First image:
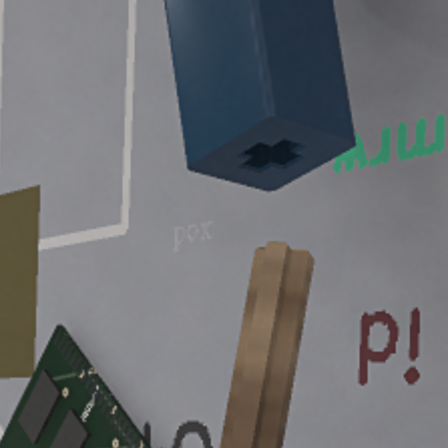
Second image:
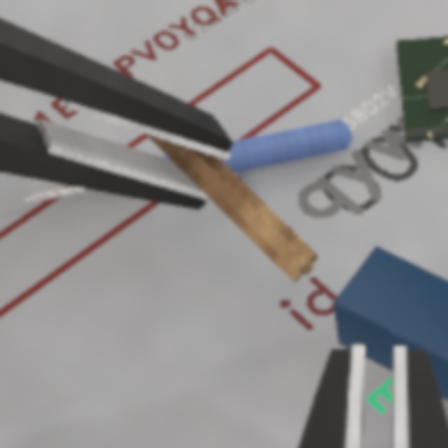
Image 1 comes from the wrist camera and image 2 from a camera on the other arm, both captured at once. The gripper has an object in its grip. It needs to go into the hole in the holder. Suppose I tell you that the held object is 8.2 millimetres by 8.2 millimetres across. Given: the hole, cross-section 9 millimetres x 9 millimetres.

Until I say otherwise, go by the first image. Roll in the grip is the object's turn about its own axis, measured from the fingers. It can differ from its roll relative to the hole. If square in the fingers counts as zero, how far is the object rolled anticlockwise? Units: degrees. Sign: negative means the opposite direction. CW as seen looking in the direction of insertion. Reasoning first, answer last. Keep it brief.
Across its tip, its midline runs from [262, 249] to [309, 252]
Square in the fingers, that would run from [261, 246] to [310, 255]
So it's rolled about 19° anticlockwise
So: 19

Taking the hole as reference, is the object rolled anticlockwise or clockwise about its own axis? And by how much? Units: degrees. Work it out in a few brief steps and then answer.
Across its tip, its midline runs from [262, 249] to [309, 252]
Matched to the hole, that would run from [268, 254] to [303, 247]
So it's rolled about 28° clockwise
So: clockwise, 28 deg

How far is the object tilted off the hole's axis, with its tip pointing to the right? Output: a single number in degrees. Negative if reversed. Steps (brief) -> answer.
Tip at [285, 251]
20 mm back along its center line: [262, 384]
If it were straight, that would be at [305, 384]
The difference has a component of 42.8 px to the left
At about 7.02 px/mm, that's 42.8 / 7.02 = 6.1 mm
Its back end leans asin(6.1 / 20) = 18° that way, so its tip points to the right
So: 18

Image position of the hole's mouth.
[271, 156]

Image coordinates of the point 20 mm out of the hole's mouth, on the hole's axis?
[291, 286]

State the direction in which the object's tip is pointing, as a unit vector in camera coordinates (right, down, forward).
[0.17, -0.98, 0.12]

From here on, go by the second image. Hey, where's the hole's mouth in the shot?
[357, 295]

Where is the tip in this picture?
[306, 269]

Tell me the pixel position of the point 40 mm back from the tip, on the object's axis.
[193, 157]

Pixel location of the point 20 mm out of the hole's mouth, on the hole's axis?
[286, 259]

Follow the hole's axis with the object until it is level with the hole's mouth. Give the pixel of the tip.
[358, 295]

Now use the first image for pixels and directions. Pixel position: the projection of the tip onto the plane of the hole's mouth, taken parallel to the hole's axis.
[271, 157]
